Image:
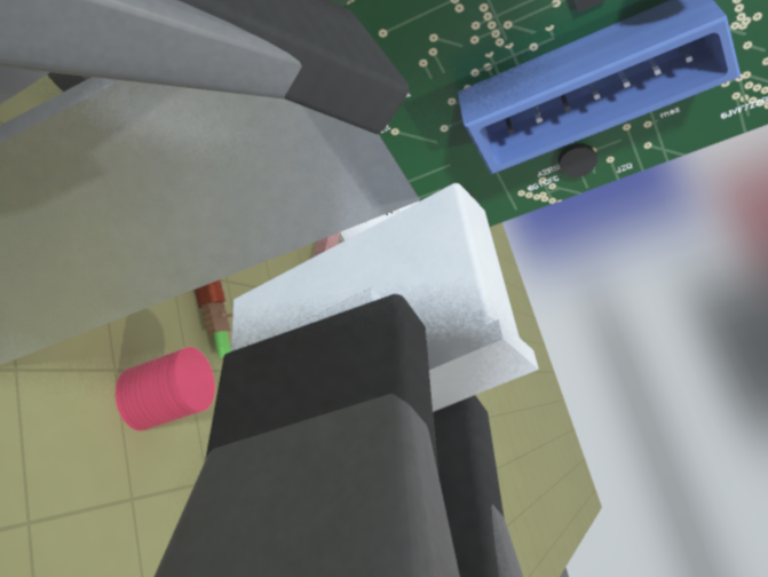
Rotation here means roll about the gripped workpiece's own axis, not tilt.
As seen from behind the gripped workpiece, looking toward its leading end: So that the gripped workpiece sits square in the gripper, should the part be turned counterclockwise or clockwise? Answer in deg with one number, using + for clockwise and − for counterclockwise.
8

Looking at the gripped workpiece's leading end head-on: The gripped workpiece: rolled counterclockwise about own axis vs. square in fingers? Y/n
no

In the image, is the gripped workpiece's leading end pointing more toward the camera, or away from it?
away

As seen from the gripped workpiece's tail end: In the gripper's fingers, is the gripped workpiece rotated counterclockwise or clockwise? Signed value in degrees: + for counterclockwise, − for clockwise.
8

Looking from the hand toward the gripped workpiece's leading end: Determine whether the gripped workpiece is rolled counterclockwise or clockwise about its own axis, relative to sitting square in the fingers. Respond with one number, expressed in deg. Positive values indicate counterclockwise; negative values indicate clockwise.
8
